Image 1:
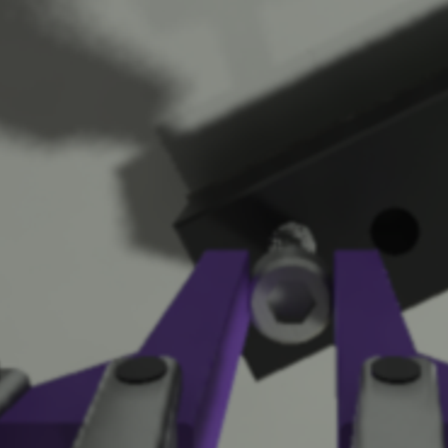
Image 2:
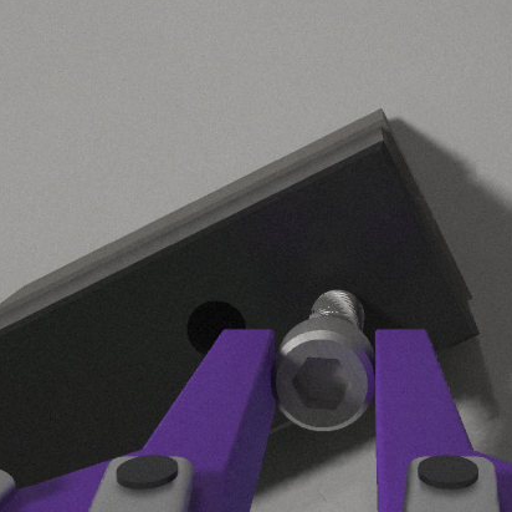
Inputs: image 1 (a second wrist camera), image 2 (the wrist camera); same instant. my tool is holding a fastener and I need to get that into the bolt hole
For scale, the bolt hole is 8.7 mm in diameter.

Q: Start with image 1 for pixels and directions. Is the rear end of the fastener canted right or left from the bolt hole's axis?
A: Right
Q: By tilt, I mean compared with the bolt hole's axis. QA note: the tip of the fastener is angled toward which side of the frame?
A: Left
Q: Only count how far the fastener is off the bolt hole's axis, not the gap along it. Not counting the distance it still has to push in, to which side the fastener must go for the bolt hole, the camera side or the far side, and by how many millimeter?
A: To the camera side, 1.0 mm.
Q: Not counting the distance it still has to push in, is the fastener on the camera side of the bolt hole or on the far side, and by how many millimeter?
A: On the far side, 1.0 mm.
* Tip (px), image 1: [291, 245]
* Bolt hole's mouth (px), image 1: [394, 231]
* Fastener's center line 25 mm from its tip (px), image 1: [291, 297]
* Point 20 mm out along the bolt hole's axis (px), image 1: [406, 269]
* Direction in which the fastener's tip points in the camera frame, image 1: [-0.04, -0.12, 0.99]
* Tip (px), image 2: [338, 314]
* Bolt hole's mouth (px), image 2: [216, 329]
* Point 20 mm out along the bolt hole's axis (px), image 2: [190, 380]
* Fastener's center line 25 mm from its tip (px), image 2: [323, 378]
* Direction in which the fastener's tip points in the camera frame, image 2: [0.04, -0.13, 0.99]
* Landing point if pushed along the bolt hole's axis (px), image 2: [338, 314]
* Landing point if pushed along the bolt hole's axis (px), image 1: [291, 244]
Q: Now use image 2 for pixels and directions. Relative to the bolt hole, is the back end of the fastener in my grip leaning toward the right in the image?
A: No
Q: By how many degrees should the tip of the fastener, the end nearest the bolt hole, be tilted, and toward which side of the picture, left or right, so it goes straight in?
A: 2° to the left
